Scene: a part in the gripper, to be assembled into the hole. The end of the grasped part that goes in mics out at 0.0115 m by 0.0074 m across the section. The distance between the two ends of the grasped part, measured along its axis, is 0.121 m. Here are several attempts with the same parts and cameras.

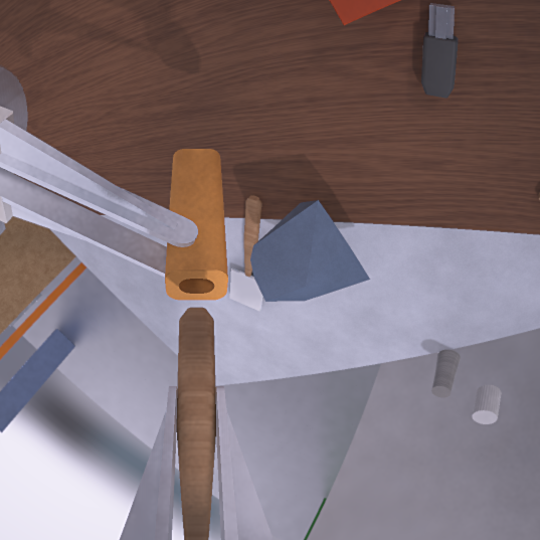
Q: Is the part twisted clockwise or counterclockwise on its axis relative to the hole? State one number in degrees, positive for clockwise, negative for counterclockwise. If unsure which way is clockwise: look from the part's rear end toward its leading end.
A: 0
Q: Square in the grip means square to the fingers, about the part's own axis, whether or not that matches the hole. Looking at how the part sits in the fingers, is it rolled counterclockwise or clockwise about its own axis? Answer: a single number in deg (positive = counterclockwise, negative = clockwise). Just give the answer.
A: 0
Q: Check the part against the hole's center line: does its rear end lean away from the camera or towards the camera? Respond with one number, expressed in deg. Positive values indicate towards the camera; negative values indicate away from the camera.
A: 0
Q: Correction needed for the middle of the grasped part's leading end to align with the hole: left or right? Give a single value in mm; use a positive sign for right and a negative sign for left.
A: 0
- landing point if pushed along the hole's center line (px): (196, 286)
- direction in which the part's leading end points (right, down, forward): [0.00, -0.75, 0.66]

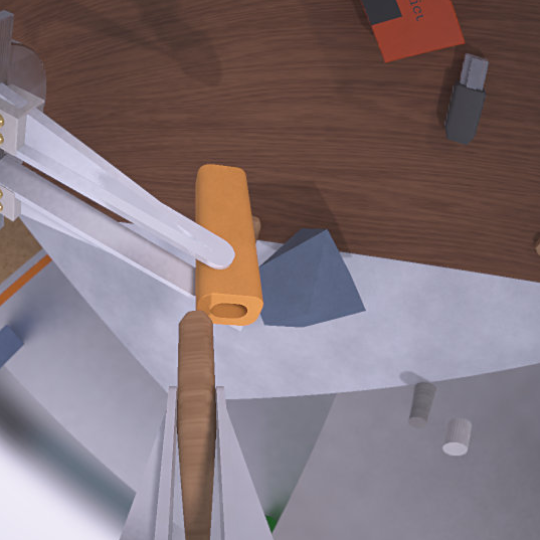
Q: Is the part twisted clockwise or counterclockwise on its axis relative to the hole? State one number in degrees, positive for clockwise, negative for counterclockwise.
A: -19
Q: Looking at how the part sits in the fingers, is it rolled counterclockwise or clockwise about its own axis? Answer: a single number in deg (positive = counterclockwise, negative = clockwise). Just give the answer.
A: 11
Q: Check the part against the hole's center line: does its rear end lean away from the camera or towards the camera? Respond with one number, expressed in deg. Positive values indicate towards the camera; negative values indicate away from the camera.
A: 3
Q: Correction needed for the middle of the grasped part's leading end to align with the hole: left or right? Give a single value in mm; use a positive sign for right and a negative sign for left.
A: 11
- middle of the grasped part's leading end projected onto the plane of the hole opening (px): (195, 313)
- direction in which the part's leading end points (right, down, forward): [-0.01, -0.70, 0.71]

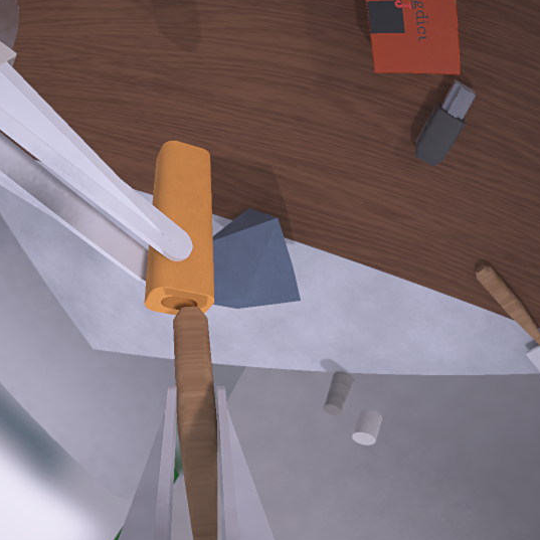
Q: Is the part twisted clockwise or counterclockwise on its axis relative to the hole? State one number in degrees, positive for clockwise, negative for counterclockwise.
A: -21
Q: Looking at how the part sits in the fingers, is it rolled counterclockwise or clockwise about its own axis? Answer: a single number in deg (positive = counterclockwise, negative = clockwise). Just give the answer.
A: 0
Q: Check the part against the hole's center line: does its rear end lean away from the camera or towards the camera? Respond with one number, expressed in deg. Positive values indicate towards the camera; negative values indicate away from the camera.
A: 6
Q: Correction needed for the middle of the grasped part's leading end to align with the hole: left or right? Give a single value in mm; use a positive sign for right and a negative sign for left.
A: -4
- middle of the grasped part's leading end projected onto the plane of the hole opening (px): (189, 305)
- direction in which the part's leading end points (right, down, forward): [-0.06, -0.76, 0.65]

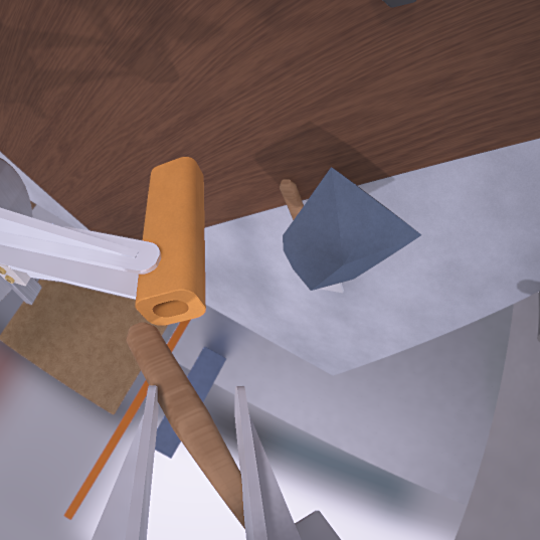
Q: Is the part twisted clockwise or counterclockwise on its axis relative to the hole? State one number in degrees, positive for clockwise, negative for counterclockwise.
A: 24
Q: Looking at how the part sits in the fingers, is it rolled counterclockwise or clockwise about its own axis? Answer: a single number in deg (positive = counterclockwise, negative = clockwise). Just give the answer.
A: 3
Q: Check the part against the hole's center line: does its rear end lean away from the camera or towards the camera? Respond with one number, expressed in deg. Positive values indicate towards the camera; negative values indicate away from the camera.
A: 15
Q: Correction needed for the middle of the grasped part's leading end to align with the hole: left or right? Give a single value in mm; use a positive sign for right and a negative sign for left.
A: 11
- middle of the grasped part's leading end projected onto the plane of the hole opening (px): (138, 318)
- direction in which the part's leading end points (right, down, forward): [-0.46, -0.54, 0.71]

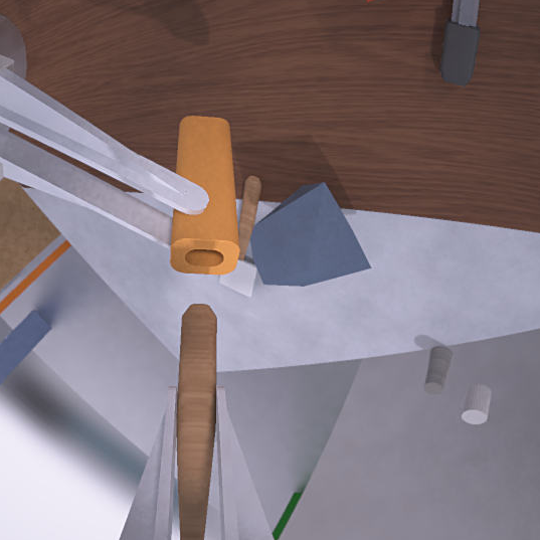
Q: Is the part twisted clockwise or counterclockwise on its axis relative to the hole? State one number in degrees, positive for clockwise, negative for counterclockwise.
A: -4
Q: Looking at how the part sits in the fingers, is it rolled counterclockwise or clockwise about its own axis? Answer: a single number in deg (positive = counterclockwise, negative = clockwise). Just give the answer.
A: 0
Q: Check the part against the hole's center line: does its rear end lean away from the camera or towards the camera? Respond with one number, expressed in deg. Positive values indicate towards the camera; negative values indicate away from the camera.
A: -3
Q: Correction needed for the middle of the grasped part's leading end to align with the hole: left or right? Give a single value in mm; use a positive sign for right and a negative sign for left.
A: 1
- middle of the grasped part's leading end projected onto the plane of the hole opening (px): (199, 282)
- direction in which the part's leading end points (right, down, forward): [0.03, -0.80, 0.60]

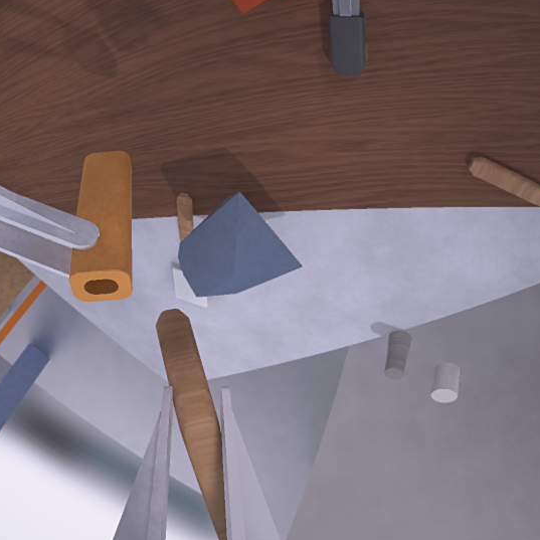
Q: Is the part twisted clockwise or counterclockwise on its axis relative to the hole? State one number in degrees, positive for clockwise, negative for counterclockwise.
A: 0
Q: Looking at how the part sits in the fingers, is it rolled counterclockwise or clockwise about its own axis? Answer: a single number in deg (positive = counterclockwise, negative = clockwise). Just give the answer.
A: 0
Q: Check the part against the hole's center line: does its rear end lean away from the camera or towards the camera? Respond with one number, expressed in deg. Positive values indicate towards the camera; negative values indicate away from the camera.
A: 1
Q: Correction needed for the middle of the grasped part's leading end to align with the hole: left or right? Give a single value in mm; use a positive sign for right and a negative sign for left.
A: -24
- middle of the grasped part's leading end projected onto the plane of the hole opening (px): (167, 281)
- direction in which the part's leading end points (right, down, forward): [-0.24, -0.73, 0.64]

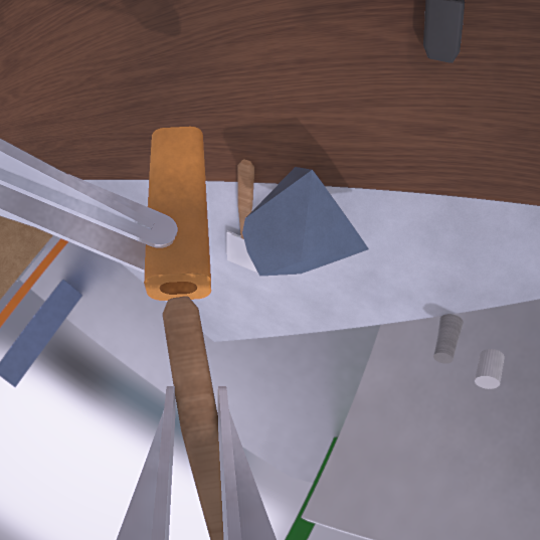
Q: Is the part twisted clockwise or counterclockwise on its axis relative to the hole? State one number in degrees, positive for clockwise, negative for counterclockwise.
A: 2
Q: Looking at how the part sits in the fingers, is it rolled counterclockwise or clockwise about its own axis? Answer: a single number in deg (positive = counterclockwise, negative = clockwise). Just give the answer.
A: -1
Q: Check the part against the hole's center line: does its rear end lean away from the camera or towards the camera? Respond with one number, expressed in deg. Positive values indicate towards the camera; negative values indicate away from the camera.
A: -11
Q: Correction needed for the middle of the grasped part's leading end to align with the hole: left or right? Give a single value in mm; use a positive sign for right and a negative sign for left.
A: 0
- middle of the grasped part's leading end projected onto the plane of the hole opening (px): (178, 281)
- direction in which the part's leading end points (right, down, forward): [-0.17, -0.91, 0.37]

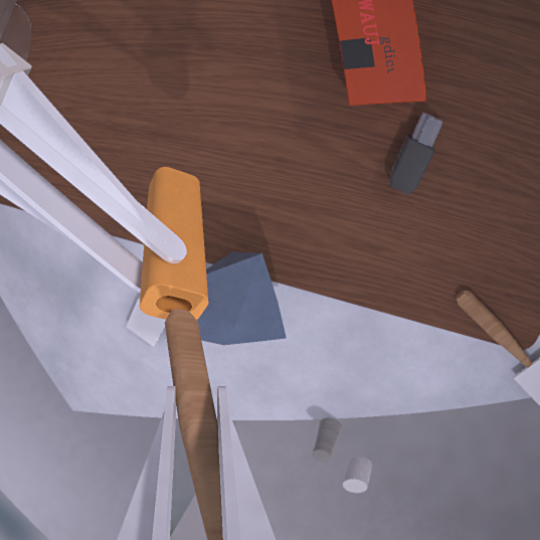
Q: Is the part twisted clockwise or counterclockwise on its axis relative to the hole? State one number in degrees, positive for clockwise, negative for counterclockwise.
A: 1
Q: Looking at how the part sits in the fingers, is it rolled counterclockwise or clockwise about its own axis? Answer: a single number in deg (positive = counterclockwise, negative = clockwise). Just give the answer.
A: -25
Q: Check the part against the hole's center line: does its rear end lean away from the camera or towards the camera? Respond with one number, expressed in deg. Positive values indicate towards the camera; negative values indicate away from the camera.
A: -3
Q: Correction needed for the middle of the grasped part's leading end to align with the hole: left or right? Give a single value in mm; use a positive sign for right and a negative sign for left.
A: -2
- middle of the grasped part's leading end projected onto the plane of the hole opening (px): (179, 306)
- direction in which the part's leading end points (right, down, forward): [-0.16, -0.72, 0.67]
